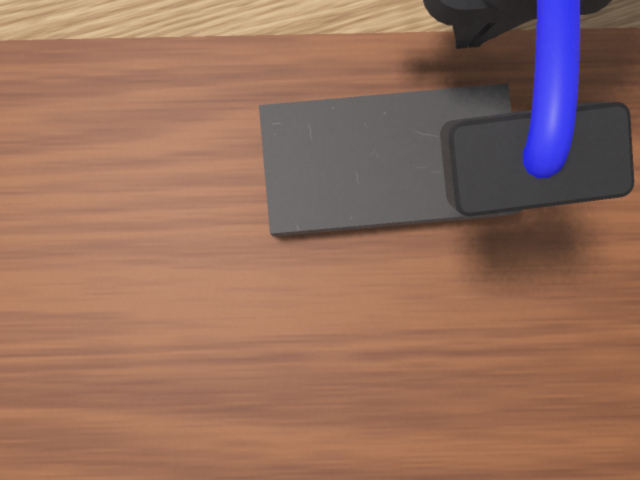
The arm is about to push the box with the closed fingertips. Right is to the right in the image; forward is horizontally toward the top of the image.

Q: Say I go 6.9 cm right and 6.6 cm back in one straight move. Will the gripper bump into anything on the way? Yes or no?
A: Yes
